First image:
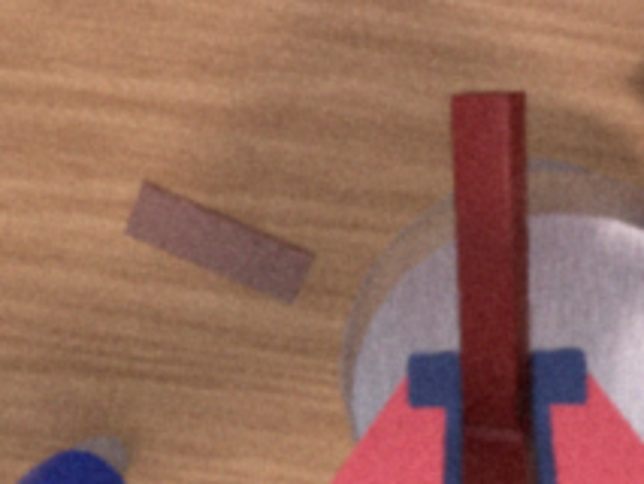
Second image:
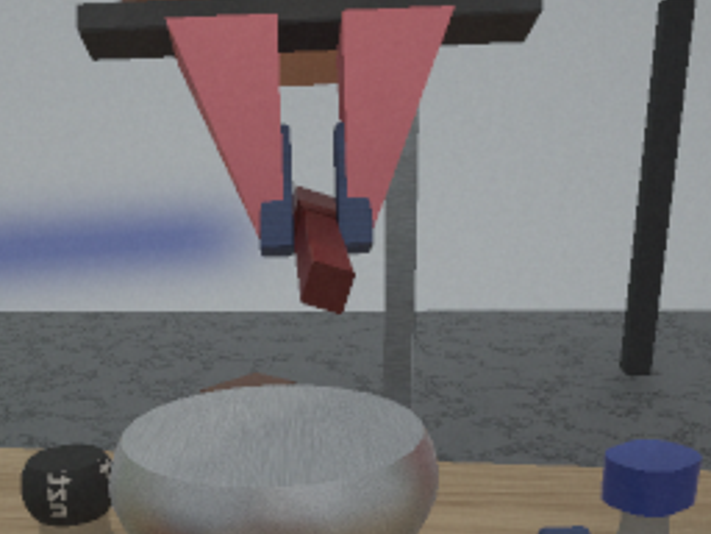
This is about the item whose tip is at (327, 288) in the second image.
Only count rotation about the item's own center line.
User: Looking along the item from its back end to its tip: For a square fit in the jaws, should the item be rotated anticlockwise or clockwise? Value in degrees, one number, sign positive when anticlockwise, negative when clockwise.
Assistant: -19
